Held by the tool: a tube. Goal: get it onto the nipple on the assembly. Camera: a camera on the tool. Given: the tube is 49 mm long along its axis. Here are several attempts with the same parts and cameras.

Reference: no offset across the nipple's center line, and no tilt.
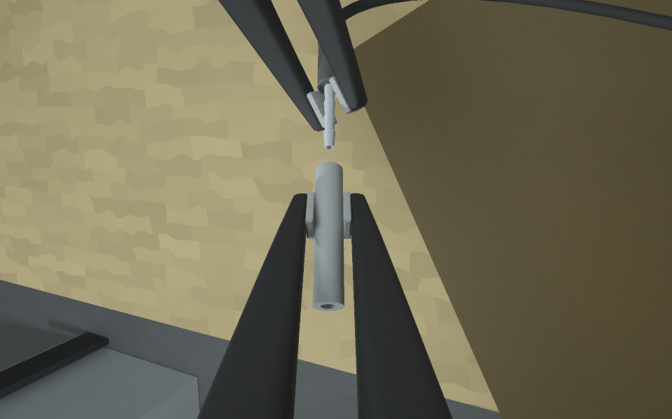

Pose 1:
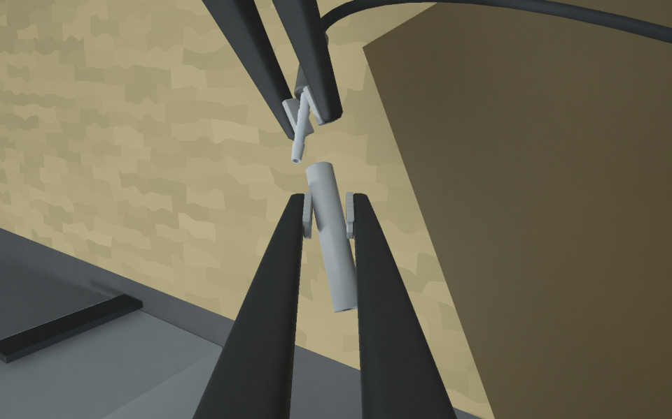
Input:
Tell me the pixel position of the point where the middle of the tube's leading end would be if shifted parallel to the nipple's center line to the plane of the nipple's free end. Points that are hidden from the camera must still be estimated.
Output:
(319, 163)

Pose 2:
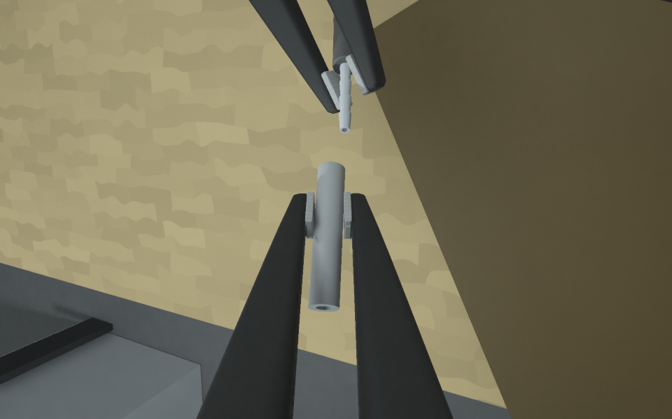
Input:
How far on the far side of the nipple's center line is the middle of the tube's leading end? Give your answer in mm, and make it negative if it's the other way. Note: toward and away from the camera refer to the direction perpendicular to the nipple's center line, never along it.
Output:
9.9
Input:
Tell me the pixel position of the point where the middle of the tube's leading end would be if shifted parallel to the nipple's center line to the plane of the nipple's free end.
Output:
(332, 147)

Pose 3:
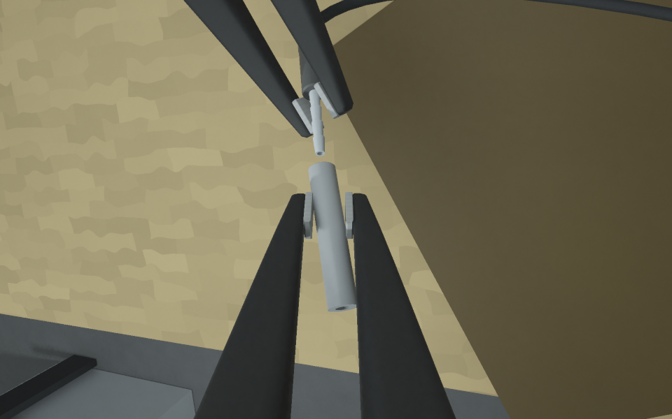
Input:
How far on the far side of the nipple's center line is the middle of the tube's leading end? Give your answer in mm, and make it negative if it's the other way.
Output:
-2.5
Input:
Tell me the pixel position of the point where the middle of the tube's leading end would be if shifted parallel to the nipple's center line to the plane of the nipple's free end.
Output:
(319, 149)

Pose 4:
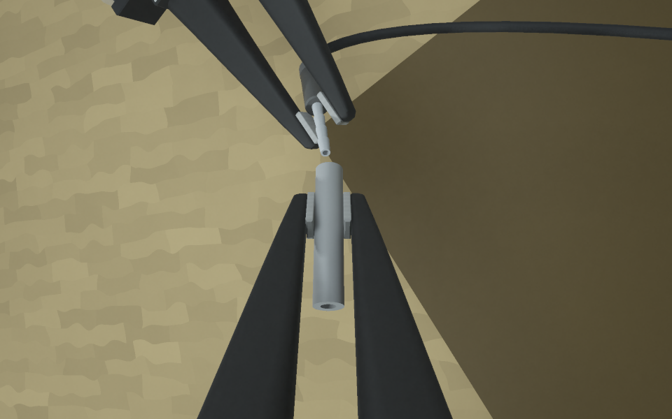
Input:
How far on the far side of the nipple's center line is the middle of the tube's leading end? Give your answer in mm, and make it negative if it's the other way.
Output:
1.7
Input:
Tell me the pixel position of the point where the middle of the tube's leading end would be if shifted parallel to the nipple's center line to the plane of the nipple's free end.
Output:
(326, 156)
